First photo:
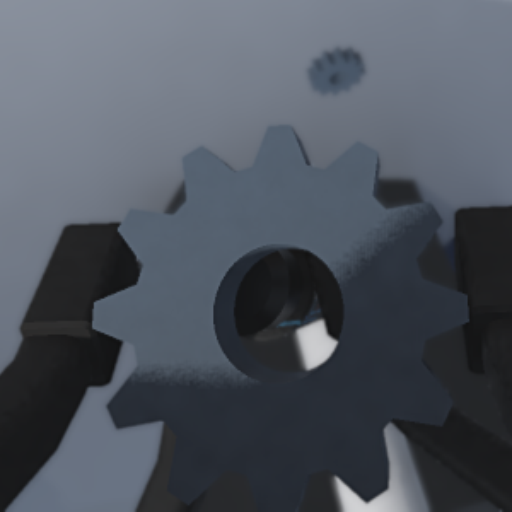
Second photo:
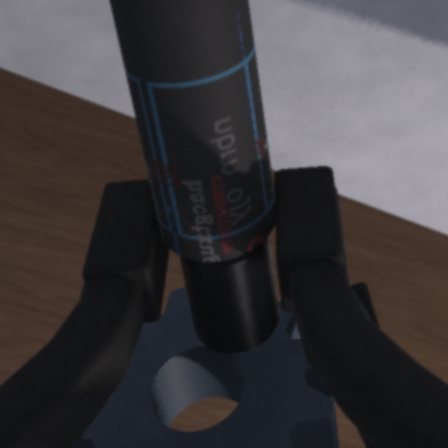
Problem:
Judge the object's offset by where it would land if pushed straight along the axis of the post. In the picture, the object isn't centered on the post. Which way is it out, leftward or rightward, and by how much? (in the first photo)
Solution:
Rightward, 8 mm
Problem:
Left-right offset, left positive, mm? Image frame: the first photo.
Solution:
-8 mm
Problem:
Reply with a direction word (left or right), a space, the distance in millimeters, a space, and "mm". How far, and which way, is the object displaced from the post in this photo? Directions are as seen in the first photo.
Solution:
right 8 mm
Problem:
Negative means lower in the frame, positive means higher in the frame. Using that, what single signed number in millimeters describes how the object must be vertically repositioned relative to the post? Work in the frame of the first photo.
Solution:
+3 mm
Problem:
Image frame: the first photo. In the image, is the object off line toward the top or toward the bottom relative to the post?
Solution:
Toward the bottom
